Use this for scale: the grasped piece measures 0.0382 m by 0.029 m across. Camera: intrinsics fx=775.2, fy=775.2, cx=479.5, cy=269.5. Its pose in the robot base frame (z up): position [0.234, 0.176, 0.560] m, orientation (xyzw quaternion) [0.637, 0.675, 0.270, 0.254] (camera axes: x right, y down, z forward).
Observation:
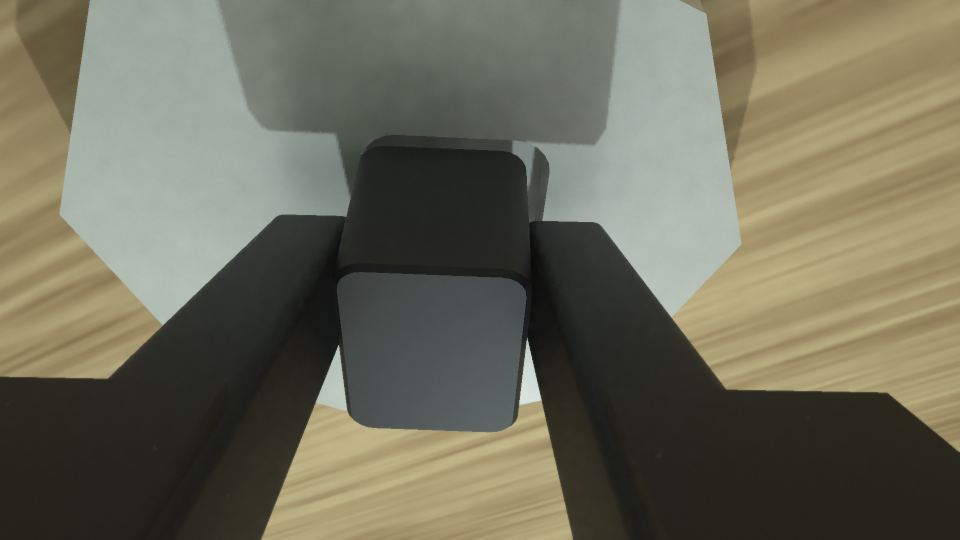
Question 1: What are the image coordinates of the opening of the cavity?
[452, 232]

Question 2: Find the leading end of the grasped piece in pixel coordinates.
[442, 232]

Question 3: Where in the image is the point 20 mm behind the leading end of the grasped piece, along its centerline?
[436, 309]

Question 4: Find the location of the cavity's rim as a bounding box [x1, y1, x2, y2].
[358, 132, 554, 313]

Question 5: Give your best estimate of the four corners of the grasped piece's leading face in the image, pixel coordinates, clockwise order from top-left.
[362, 146], [523, 153], [509, 304], [374, 299]

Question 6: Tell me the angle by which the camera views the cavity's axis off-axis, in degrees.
41

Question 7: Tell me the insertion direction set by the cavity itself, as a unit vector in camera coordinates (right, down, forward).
[0.00, -0.69, 0.72]

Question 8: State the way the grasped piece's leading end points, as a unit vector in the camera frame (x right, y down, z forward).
[0.02, -0.68, 0.74]

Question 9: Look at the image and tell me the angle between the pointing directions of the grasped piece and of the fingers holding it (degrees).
26

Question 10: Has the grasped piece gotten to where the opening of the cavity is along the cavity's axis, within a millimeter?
yes

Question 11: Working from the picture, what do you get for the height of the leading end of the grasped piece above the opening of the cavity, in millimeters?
1

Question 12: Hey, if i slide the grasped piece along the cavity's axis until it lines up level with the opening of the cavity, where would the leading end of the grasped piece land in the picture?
[442, 230]

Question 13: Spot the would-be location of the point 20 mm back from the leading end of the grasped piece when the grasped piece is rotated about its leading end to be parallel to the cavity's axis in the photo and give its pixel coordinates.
[438, 310]

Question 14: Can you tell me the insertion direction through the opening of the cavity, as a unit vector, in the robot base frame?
[0.00, 0.00, -1.00]

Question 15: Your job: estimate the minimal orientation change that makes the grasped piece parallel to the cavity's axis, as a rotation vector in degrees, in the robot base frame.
[-1, 1, 0]

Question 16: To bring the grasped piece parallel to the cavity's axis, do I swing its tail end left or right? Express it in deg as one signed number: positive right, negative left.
1

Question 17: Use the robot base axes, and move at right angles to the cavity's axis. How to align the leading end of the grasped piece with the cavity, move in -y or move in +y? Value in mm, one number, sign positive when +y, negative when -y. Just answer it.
2

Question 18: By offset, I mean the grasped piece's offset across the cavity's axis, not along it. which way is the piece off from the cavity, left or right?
left

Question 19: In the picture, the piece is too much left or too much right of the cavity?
Too much left

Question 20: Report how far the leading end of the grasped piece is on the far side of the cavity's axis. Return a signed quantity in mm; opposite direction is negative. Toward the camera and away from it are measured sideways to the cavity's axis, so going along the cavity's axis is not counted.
-1

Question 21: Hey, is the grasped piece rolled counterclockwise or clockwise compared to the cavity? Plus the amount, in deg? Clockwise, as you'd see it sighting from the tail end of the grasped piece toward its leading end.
1° counterclockwise
